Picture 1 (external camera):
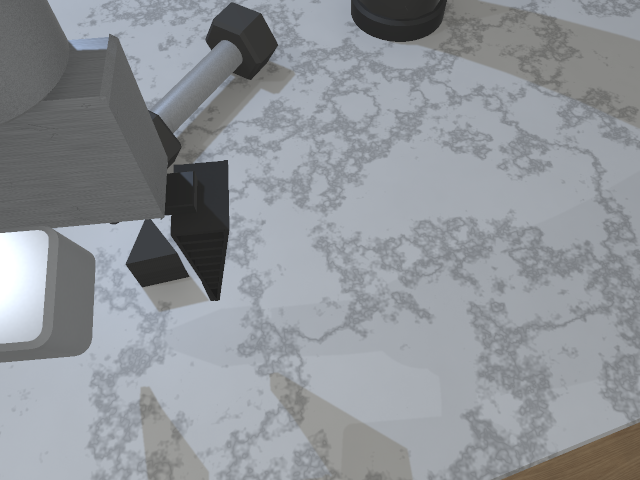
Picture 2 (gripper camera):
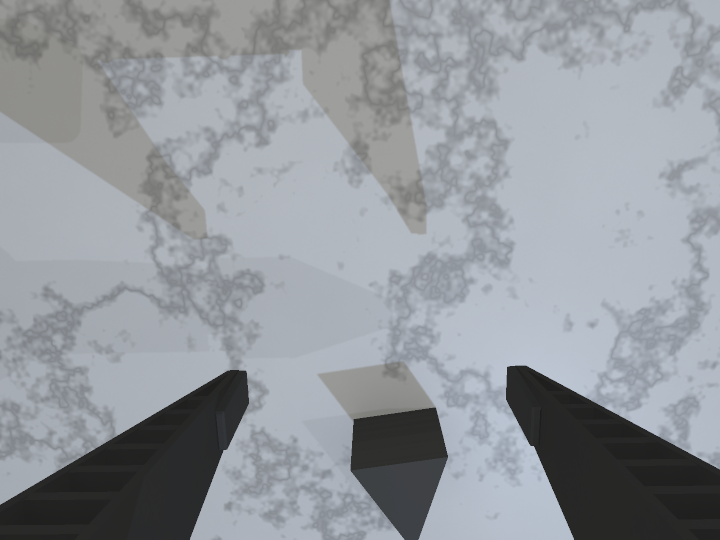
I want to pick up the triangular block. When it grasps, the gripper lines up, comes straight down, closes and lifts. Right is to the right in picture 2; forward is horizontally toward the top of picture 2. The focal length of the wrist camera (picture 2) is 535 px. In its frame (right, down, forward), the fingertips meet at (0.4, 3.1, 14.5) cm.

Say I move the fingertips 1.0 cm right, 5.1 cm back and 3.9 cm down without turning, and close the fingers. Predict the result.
It's held firmly, and lifts cleanly.

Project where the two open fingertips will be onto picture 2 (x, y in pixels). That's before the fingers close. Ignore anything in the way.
(305, 468) and (498, 466)

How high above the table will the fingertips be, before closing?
1.9 cm

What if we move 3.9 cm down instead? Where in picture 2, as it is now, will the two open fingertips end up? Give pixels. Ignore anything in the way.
(273, 337) and (478, 333)

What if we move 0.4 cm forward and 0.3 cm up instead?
(245, 376) and (509, 372)

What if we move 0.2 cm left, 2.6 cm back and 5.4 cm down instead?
(276, 387) and (460, 384)

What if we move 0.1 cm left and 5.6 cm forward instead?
(235, 180) and (517, 172)

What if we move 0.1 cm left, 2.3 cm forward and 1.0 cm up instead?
(232, 315) and (519, 310)

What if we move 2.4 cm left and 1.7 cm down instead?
(182, 360) and (411, 356)

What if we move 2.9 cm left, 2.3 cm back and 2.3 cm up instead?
(114, 515) and (402, 512)
